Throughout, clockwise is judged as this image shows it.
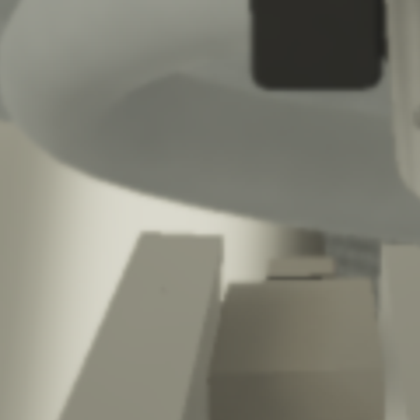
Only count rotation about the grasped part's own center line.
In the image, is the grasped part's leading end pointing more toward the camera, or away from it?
away
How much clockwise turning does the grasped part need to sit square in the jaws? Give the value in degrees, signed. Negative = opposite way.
5
